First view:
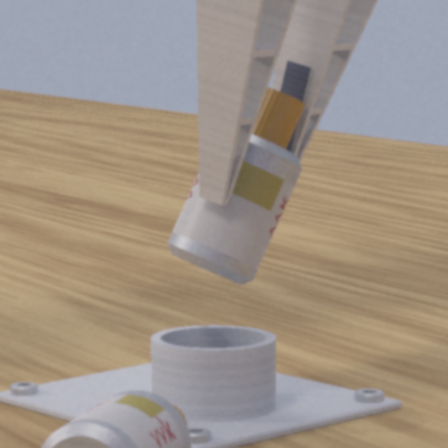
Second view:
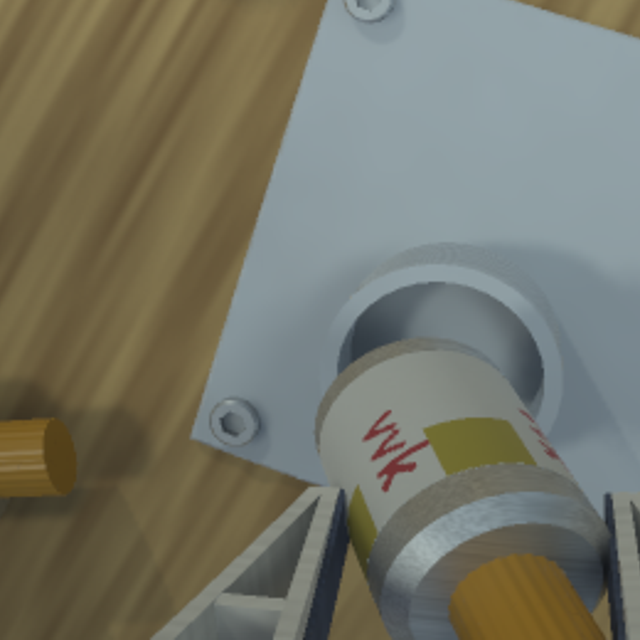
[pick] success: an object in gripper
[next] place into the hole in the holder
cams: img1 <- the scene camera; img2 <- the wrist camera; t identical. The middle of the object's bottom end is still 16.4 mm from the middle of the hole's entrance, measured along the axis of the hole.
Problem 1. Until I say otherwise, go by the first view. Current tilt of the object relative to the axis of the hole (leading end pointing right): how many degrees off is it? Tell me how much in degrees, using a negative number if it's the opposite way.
-24.3

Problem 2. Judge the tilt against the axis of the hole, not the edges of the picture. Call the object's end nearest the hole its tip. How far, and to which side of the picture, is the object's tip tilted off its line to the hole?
24.3° to the left

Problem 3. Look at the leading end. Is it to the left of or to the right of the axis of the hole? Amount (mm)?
Left, 2 mm

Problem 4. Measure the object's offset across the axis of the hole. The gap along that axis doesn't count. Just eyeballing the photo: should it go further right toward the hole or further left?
It should go further right.

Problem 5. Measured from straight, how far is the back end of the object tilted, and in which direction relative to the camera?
10.5°, away from the camera

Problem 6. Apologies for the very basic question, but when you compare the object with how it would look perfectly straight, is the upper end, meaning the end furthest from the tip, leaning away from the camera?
Yes

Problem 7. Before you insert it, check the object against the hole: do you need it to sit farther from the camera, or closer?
Farther

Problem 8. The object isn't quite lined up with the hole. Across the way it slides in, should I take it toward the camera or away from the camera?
away
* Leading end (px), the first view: [206, 269]
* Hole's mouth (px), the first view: [213, 337]
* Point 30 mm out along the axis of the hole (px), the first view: [212, 211]
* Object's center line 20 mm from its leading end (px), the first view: [241, 191]
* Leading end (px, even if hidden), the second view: [410, 412]
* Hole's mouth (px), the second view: [440, 380]
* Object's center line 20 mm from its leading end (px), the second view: [465, 519]
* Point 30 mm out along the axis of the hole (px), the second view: [414, 458]
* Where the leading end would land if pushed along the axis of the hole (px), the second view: [424, 374]
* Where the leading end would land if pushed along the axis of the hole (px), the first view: [207, 338]

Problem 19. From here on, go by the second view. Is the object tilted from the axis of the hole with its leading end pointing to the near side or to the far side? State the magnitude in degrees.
Near side, 9.6°

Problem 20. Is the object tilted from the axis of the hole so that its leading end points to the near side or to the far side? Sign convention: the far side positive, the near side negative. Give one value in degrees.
-9.6
